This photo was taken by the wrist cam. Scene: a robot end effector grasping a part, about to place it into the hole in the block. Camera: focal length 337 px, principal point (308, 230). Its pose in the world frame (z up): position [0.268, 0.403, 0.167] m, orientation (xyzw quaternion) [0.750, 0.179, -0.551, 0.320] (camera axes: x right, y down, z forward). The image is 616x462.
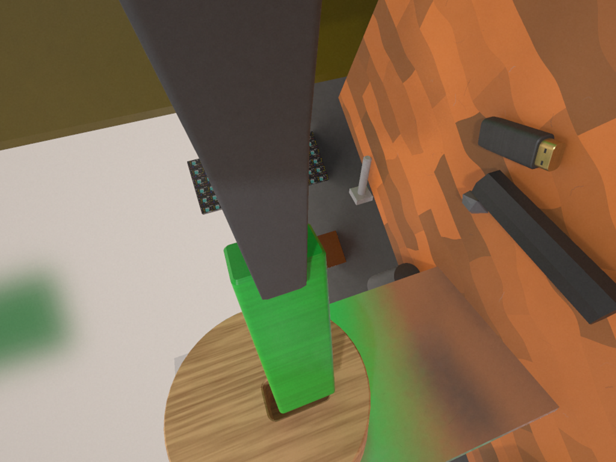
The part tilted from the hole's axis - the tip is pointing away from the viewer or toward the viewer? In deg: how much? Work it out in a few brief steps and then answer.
Tip at (303, 387)
50 mm back along its center line: (293, 342)
If it were straight, that would be at (293, 342)
The difference has a component of 0.3 px away from the viewer
At about 1.95 px/mm, that's 0.3 / 1.95 = 0.2 mm
Its back end leans asin(0.2 / 50) = 0° that way
Answer: 0 degrees

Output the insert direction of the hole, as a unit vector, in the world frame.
[0.00, -1.00, 0.00]

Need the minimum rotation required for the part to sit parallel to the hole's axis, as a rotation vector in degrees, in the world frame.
[0, 0, 0]

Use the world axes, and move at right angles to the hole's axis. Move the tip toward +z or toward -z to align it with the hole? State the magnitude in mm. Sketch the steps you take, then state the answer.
Move to the right ≈ -4.7 mm, along [0.07, 0.00, -1.00]
Move away from the viewer ≈ 4.5 mm, along [-1.00, 0.00, -0.07]
z: -4.7 × -1.0 + 4.5 × -0.07 = 4.4 mm
Answer: +z, 4.4 mm

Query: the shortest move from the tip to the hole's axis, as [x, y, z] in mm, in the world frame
[-4.8, 0.0, 4.3]

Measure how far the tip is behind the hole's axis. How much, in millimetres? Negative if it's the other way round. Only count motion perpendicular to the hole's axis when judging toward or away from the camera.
-4.5
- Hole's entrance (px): (295, 389)
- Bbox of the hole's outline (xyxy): [260, 360, 332, 422]
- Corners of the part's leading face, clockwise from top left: (274, 383), (322, 364), (333, 391), (282, 412)
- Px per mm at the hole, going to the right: 1.7
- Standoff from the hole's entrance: 10.4 mm
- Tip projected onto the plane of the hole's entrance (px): (305, 394)
